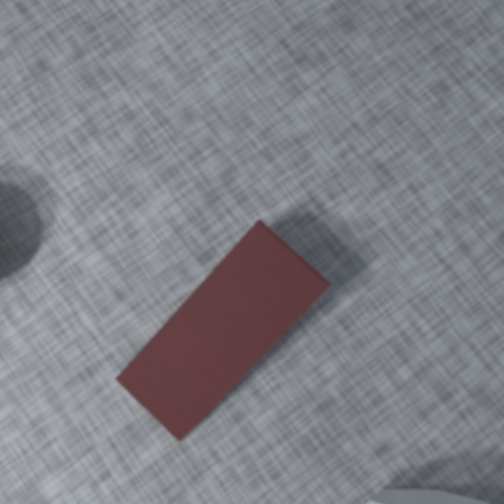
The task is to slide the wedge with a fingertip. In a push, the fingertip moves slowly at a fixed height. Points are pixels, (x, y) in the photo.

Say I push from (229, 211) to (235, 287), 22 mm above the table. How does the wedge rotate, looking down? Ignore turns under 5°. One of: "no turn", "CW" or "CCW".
CW
